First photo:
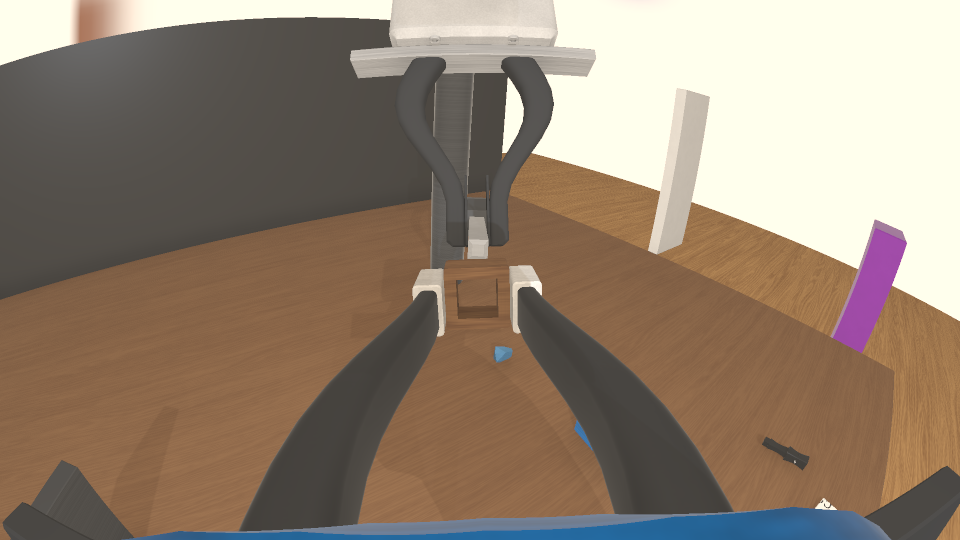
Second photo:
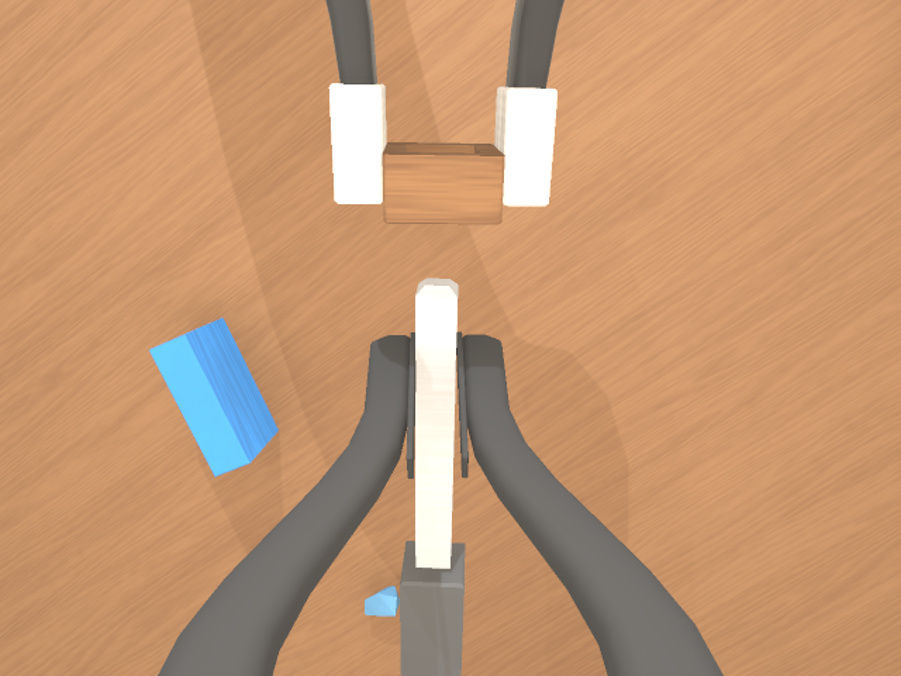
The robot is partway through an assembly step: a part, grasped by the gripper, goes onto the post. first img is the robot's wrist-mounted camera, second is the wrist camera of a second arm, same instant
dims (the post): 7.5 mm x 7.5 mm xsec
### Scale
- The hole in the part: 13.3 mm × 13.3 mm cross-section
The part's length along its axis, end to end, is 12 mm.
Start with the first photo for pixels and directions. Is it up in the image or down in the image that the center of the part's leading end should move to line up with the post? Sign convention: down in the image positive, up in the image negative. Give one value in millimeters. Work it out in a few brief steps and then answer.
Leading end at [477, 288], post at [478, 250]
Gap along the axis ≈ 10.4 mm
Pushed straight on, it lands at [476, 279]
Its miss has a component of 29.2 px down in the image
Scale that way ≈ 2.62 px/mm
Offset = 29.2 / 2.62 = 11.1 mm
Final answer: -11.1

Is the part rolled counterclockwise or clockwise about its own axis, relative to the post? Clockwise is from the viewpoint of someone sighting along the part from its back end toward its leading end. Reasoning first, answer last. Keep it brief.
Across its leading end, its midline runs from [447, 289] to [507, 286]
Matched to the post, that would run from [447, 286] to [507, 289]
So it's rolled about 5° counterclockwise
Final answer: counterclockwise
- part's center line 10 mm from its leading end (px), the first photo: [477, 297]
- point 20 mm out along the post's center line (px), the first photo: [478, 263]
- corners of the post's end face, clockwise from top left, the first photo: [472, 244], [484, 245], [483, 256], [471, 256]
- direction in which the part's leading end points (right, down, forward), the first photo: [-0.02, -0.26, 0.97]
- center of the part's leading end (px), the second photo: [441, 212]
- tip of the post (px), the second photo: [437, 281]
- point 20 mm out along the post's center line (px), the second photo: [439, 169]
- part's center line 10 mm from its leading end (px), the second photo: [441, 158]
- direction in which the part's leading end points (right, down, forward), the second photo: [-0.02, 0.92, 0.39]
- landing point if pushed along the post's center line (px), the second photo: [440, 264]
